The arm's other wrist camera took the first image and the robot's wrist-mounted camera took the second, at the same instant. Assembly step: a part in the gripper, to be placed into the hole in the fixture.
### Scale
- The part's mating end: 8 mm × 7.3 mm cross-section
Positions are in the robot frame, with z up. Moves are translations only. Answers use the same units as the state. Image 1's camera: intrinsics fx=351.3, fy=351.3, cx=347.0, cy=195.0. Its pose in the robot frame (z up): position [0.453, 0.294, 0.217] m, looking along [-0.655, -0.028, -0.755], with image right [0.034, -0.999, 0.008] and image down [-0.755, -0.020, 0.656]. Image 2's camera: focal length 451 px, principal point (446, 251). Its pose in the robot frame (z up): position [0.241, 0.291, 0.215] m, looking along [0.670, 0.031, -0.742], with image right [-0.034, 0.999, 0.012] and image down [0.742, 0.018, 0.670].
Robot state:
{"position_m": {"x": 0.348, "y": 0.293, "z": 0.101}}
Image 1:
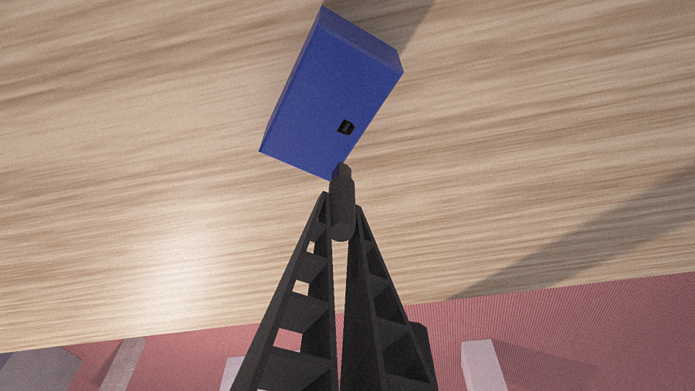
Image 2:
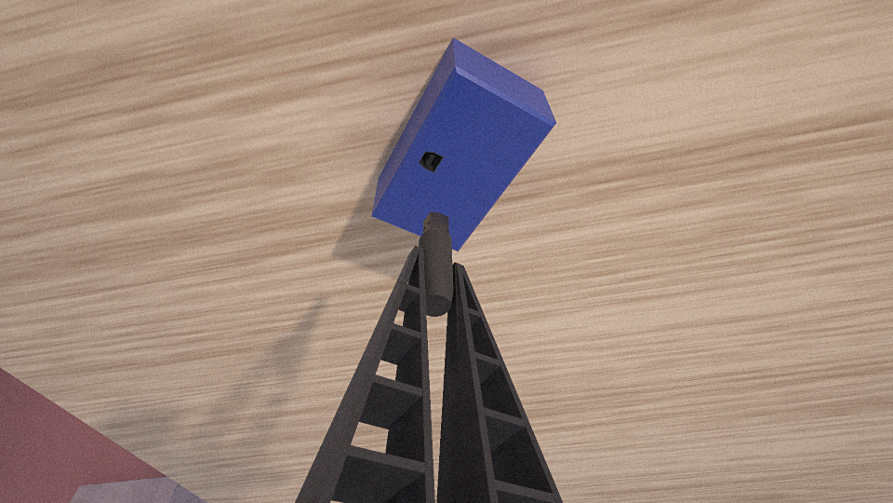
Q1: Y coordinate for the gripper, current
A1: 0.293
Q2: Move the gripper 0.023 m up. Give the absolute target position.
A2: {"x": 0.348, "y": 0.293, "z": 0.124}
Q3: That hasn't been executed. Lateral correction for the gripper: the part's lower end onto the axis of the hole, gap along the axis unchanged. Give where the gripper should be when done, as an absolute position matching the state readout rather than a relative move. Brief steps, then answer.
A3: Now at {"x": 0.348, "y": 0.293, "z": 0.101}
Move by {"x": -0.001, "y": -0.002, "z": 0.000}
x: 0.348 - 0.001 = 0.347
y: 0.293 - 0.002 = 0.291
z: 0.101 + 0.000 = 0.101
Answer: {"x": 0.347, "y": 0.291, "z": 0.101}
